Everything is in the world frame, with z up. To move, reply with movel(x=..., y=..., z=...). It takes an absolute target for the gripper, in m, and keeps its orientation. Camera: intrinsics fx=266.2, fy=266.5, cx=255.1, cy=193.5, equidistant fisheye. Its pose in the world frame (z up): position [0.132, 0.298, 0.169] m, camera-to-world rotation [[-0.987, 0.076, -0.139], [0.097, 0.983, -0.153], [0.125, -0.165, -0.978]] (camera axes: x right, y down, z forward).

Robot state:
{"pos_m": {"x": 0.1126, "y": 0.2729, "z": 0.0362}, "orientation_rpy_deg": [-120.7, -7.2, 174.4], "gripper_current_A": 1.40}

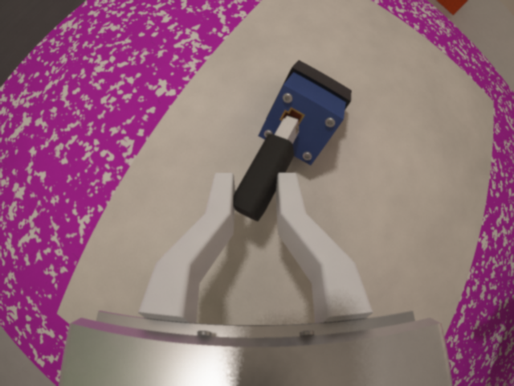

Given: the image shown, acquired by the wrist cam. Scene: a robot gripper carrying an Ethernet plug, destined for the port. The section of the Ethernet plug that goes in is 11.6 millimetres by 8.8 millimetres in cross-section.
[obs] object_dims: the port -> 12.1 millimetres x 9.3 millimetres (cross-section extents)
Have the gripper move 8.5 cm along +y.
movel(x=0.1126, y=0.3579, z=0.0362)

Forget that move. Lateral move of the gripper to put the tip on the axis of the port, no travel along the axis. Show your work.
Now at {"x": 0.1126, "y": 0.2729, "z": 0.0362}
Move by {"x": 0.0012, "y": -0.0003, "z": -0.0006}
x: 0.1126 + 0.0012 = 0.1138
y: 0.2729 - 0.0003 = 0.2726
z: 0.0362 - 0.0006 = 0.0356
Answer: movel(x=0.1138, y=0.2726, z=0.0356)
